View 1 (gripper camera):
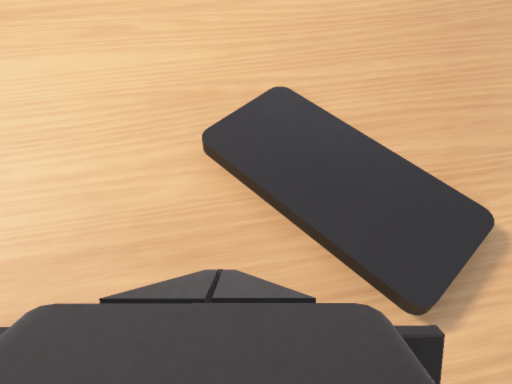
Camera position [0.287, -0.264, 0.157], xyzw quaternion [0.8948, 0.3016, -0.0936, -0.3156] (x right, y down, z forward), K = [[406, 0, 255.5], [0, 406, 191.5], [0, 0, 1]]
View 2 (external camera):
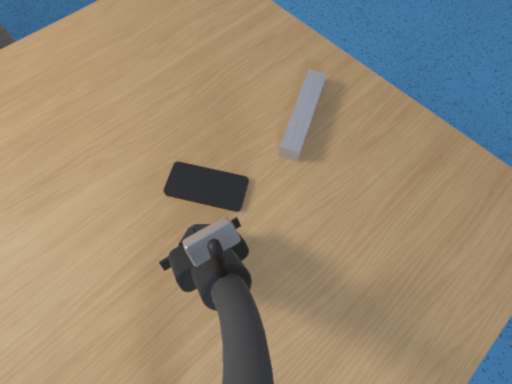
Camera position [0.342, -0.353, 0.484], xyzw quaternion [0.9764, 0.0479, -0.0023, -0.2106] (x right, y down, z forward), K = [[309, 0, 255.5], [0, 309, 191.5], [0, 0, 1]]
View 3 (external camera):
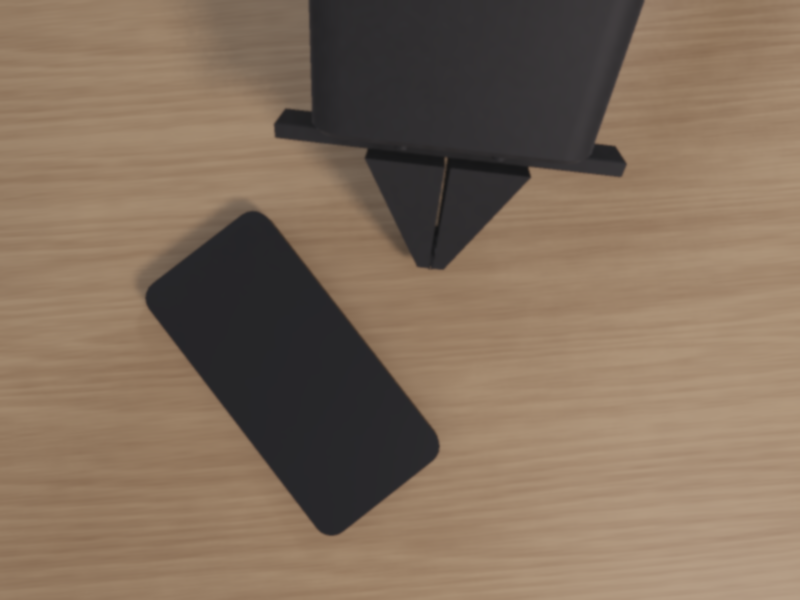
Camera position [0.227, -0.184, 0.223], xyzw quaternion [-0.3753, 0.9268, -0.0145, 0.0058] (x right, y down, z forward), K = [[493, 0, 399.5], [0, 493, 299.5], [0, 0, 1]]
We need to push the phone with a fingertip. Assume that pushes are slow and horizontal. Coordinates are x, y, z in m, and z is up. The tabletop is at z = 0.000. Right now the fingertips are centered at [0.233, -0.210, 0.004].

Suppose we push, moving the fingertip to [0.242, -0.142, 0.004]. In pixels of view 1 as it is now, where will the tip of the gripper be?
[324, 188]

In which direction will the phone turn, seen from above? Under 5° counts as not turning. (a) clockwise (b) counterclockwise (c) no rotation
c
